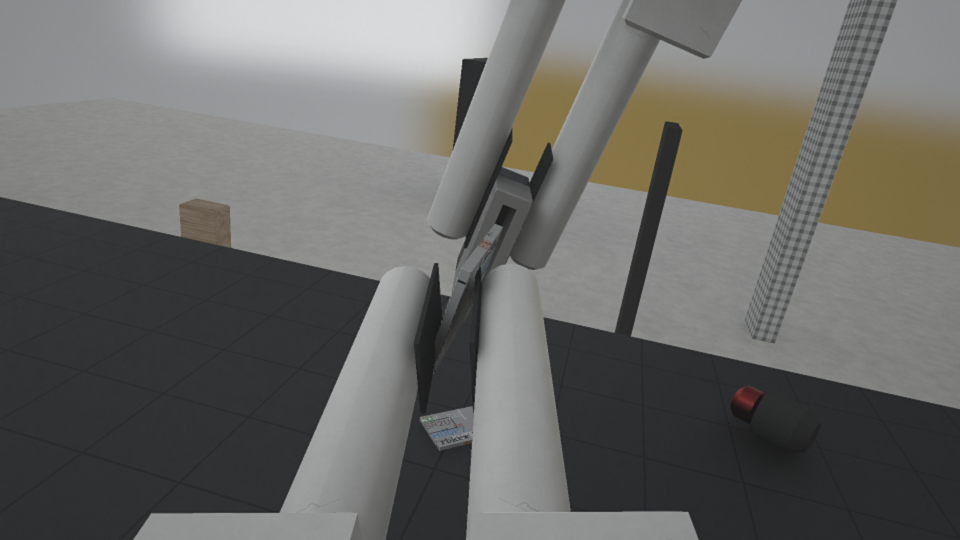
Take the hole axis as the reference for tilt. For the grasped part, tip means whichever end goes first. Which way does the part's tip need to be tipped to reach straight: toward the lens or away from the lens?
Toward the lens, by 4°.
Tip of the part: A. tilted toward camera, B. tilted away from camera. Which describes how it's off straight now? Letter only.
B
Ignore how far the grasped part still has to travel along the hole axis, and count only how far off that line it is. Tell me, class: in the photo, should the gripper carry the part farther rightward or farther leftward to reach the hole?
It should carry it farther rightward.
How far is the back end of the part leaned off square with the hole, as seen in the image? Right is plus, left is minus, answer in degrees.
-11°
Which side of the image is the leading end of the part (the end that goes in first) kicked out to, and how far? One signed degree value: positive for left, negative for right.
-11°
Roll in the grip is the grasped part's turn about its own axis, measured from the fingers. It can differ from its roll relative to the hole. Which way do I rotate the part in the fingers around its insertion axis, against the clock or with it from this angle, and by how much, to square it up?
Against the clock, 22°
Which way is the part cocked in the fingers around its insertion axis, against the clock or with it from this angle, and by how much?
With the clock, 22°
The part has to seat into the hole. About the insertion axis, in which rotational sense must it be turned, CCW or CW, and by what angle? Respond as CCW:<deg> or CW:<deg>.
CW:2
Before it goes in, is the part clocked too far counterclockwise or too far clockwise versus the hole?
counterclockwise
